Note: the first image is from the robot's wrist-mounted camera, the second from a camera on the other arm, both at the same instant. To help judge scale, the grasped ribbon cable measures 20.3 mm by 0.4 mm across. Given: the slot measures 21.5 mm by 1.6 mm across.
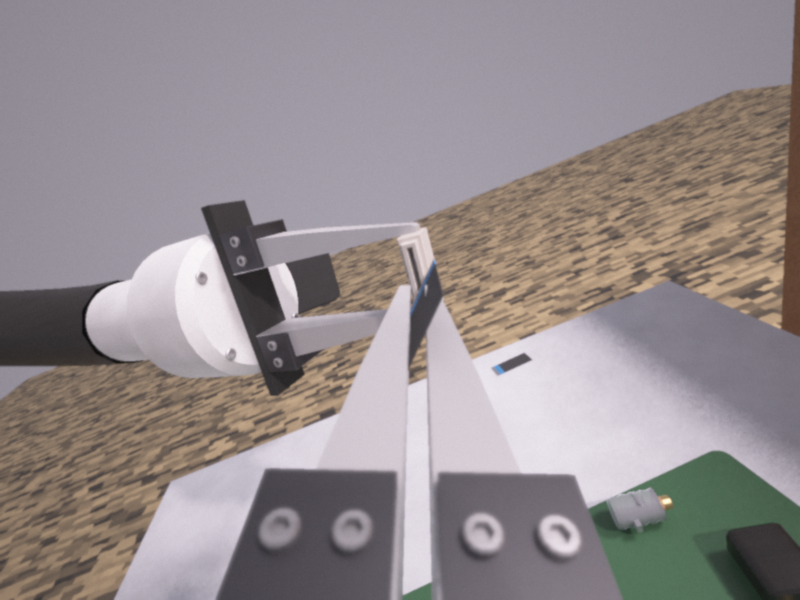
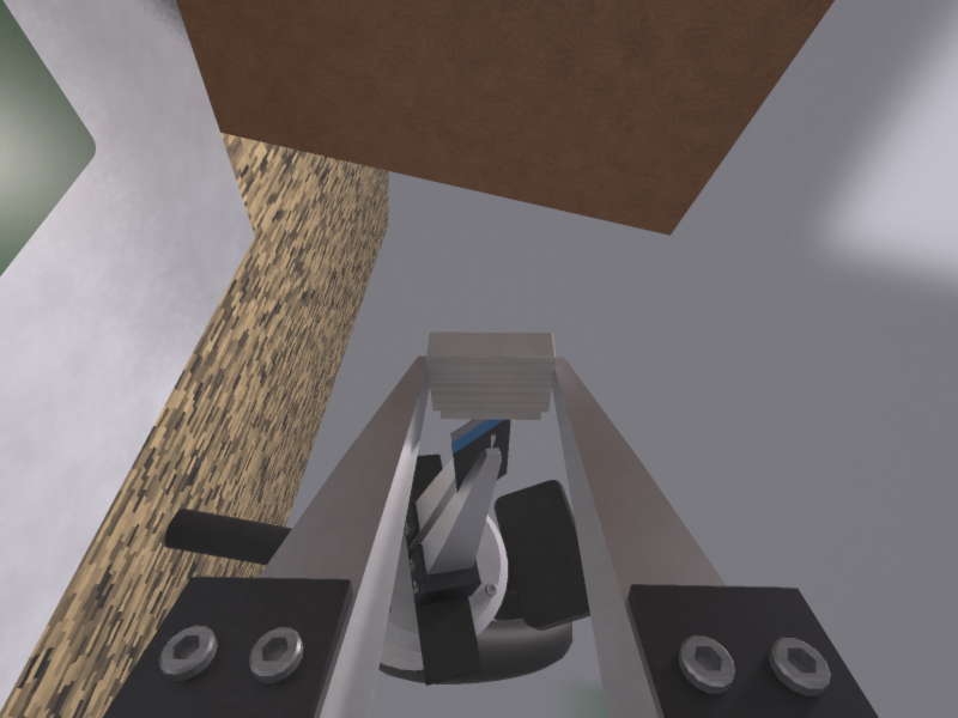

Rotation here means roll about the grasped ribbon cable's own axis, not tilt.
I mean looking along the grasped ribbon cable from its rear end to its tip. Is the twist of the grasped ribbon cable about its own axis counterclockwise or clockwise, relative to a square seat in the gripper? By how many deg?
Clockwise, 24 degrees
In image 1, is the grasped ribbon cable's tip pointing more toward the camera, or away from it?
Away
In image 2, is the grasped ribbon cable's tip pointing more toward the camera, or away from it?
Toward
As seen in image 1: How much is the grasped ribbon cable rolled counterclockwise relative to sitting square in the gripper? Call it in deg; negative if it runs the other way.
-24
